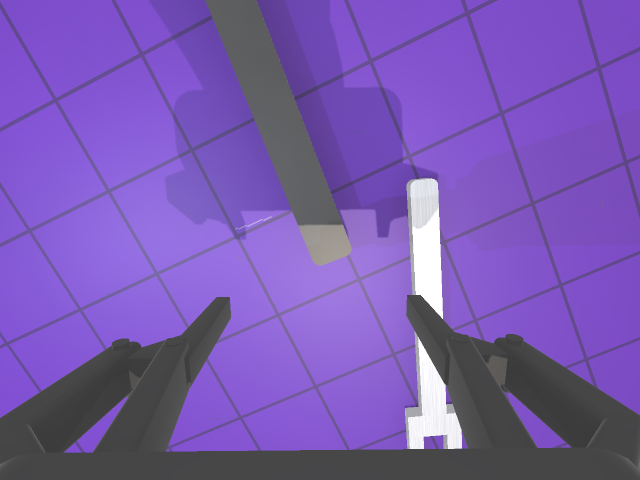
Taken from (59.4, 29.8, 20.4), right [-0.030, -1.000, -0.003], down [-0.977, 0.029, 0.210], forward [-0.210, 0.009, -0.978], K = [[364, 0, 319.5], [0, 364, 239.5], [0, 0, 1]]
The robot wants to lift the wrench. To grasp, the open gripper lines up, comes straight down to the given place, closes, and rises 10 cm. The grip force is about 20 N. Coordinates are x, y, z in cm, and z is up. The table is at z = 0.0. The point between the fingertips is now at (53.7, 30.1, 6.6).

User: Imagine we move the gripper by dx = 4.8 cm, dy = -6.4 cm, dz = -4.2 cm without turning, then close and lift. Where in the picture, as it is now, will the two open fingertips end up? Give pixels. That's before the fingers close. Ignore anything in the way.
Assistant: (374, 177) and (520, 175)

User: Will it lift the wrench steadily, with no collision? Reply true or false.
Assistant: false

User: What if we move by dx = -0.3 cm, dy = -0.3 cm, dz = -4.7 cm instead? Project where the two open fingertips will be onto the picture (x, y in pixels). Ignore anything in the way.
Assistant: (257, 278) and (391, 276)

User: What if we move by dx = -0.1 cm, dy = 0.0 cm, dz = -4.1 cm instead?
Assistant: (249, 278) and (388, 277)

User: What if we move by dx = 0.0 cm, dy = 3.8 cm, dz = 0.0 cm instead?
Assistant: (136, 310) and (311, 308)

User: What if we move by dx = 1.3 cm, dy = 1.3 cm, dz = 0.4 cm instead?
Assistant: (193, 279) and (376, 277)
